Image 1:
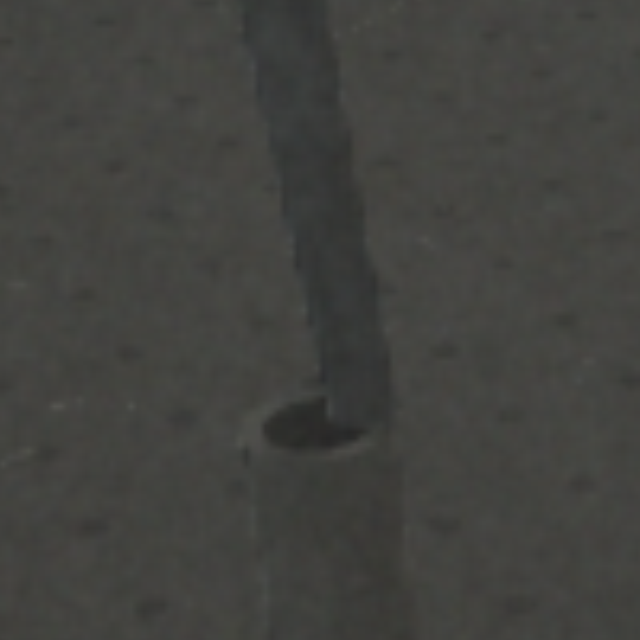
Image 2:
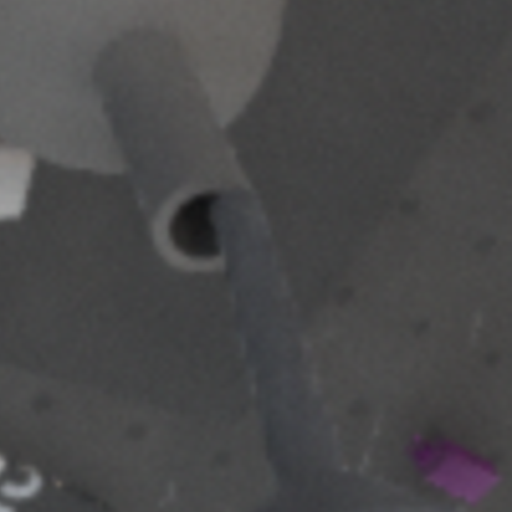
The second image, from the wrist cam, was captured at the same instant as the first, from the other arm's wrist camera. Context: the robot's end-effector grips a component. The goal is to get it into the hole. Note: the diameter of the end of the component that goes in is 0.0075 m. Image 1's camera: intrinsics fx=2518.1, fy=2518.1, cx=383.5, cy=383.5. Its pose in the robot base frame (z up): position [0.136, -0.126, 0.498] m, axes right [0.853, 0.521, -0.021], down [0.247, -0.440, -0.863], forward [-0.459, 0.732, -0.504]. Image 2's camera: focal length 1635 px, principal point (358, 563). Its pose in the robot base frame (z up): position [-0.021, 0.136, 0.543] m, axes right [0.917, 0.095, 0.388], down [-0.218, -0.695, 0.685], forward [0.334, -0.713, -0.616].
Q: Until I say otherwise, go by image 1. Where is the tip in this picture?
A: (364, 412)
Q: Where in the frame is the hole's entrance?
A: (318, 424)
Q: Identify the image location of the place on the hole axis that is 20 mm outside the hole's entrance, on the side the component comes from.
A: (291, 205)
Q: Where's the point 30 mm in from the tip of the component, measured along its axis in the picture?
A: (295, 70)
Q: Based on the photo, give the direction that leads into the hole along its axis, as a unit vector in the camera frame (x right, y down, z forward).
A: [0.10, 0.88, 0.46]
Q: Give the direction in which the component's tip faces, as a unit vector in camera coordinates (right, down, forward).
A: [0.18, 0.90, 0.39]
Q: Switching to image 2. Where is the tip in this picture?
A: (236, 210)
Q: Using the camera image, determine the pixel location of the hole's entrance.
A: (207, 226)
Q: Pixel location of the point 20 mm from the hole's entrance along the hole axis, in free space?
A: (252, 329)
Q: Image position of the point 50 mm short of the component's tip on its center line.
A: (316, 497)
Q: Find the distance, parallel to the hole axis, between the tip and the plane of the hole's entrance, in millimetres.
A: 0.6 mm
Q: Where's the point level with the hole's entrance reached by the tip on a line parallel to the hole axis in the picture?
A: (235, 207)
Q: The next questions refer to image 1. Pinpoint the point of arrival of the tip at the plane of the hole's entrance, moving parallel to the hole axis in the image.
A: (365, 419)
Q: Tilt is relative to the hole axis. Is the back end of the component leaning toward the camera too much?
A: No
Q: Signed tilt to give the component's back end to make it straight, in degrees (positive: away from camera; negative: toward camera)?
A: -4°
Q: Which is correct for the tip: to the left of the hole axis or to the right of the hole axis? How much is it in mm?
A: right, 4.0 mm
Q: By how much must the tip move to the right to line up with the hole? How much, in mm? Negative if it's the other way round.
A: -4.0
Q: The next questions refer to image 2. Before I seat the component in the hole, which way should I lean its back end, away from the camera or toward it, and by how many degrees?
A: Away from the camera, by 3 degrees.
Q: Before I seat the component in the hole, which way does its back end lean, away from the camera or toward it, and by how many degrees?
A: Toward the camera, by 3 degrees.
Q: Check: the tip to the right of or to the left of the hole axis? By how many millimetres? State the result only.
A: right, 3.9 mm
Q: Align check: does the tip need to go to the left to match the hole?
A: yes
